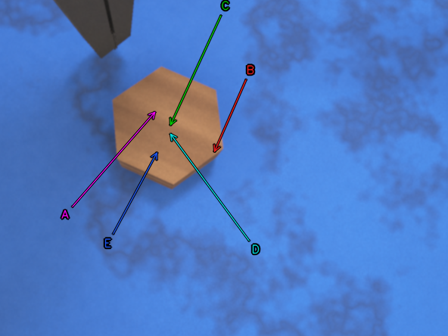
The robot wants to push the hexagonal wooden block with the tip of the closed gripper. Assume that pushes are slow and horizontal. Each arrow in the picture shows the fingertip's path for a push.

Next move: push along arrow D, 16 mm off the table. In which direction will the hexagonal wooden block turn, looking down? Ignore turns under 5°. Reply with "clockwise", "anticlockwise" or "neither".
neither
